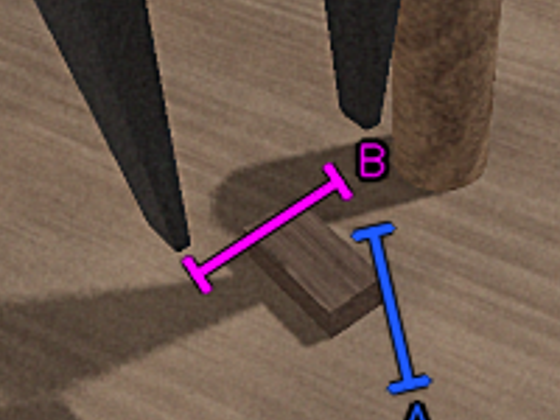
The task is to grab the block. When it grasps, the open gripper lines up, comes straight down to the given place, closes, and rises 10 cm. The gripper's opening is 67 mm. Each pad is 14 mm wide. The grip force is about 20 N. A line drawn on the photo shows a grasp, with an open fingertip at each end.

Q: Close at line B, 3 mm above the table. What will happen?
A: It's held firmly, and lifts cleanly.
